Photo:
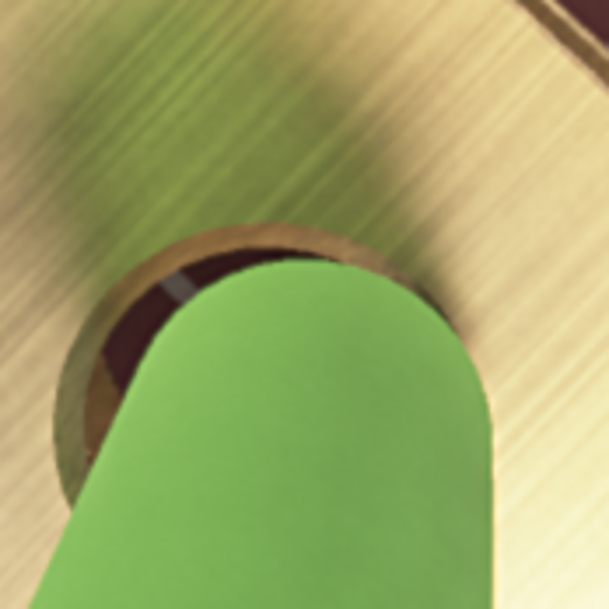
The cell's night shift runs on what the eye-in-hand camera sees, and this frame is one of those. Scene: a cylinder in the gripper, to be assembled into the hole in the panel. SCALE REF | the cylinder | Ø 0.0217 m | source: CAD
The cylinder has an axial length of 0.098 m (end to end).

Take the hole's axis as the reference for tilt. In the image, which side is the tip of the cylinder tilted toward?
Right
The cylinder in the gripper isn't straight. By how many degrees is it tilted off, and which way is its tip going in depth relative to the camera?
5°, tip away from the camera
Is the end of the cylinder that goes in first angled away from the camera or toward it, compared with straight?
away
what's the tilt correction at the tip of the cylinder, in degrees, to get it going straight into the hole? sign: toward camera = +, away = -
+5°
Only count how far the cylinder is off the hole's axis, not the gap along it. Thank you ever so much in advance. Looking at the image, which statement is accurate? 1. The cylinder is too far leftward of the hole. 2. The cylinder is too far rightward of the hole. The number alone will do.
2
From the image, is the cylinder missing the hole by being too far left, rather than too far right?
No
